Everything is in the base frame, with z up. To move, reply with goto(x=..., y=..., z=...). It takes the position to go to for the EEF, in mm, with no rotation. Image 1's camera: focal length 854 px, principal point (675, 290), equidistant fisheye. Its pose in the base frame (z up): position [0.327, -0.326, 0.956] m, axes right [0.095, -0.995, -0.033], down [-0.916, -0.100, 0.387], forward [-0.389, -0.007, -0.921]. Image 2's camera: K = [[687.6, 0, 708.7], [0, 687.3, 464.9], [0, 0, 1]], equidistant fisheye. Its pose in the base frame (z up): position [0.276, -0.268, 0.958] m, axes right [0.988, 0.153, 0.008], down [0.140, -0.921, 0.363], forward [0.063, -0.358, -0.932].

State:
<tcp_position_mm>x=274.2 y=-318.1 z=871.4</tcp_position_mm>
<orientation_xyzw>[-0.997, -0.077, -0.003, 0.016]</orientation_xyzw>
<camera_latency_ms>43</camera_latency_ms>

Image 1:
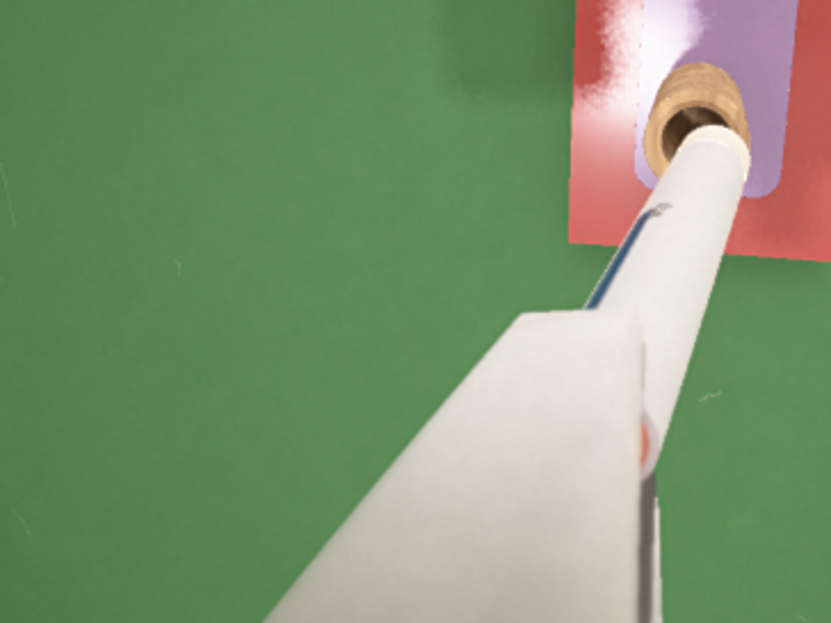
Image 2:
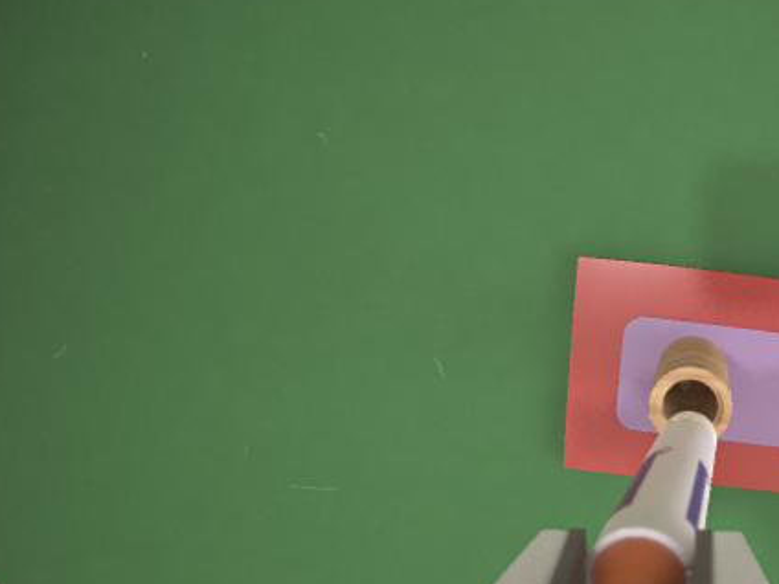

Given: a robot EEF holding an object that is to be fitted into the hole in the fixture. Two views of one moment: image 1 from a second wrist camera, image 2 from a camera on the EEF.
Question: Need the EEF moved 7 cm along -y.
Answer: goto(x=274.2, y=-388.1, z=871.4)
